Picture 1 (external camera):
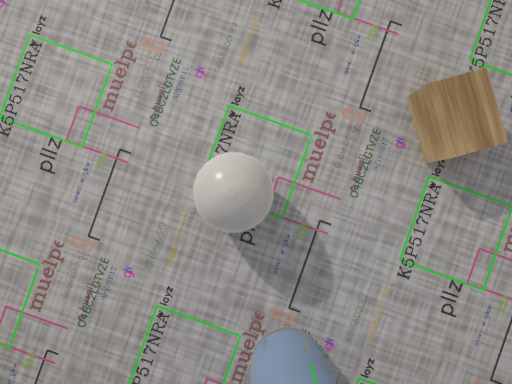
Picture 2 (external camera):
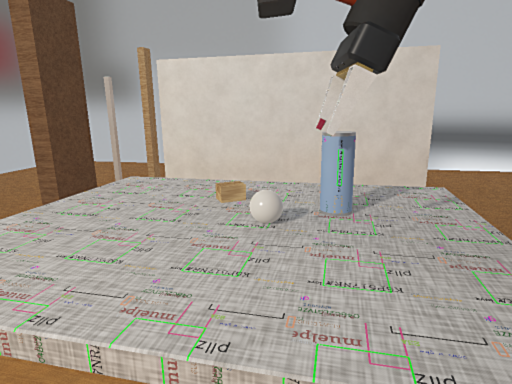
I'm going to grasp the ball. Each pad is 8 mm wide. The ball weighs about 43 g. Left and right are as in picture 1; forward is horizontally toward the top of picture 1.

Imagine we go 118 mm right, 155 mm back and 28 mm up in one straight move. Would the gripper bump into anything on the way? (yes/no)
no
